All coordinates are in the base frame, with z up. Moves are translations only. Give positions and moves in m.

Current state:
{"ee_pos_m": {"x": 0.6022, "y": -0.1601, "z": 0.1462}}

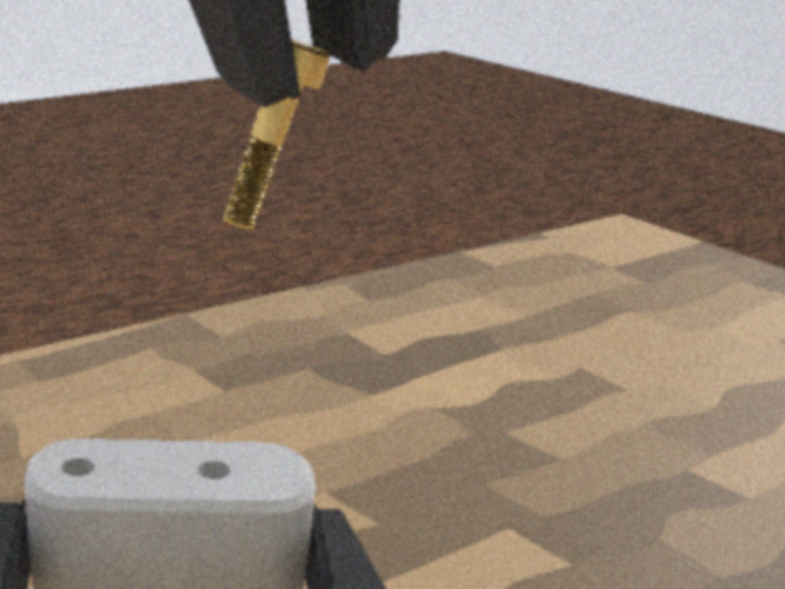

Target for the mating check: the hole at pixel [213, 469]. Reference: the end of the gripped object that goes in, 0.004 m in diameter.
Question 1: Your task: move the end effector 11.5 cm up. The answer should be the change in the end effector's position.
{"x": 0.0000, "y": 0.0000, "z": 0.1150}
